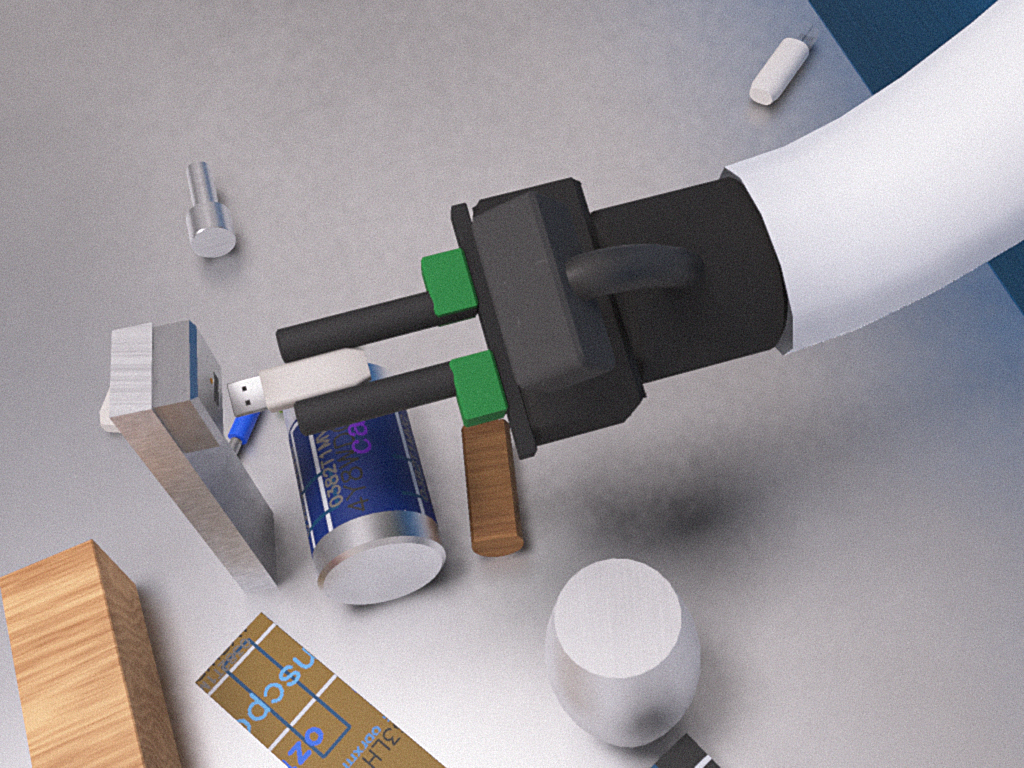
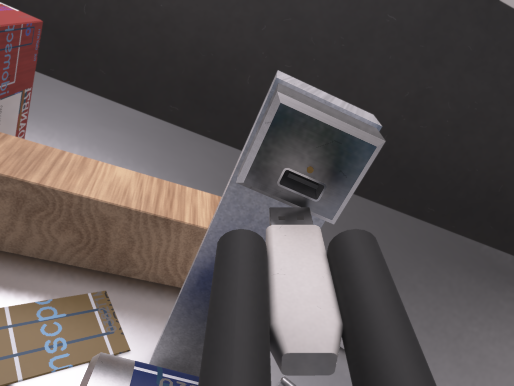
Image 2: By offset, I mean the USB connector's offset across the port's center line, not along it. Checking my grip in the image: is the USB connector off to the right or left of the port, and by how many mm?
Left, 3.9 mm
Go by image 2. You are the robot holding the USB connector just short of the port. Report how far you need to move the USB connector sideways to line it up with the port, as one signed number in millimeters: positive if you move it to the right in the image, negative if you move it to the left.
+3.9 mm
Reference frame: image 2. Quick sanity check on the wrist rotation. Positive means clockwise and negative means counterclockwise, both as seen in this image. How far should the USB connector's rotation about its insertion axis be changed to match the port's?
23°
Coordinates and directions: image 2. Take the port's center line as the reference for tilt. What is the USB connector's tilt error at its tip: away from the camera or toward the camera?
The tip is off by 6° toward the camera.
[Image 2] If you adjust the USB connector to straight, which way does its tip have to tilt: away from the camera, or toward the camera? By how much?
Away from the camera, 6 degrees
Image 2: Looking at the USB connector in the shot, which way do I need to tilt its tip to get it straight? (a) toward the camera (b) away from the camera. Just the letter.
b
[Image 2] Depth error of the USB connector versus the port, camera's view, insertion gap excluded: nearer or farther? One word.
farther
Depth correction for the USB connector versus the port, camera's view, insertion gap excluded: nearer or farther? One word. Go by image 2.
nearer
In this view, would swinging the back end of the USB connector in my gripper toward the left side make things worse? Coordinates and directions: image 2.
No
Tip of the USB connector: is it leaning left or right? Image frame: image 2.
Left.
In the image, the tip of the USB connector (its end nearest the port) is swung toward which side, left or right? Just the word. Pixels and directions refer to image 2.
left
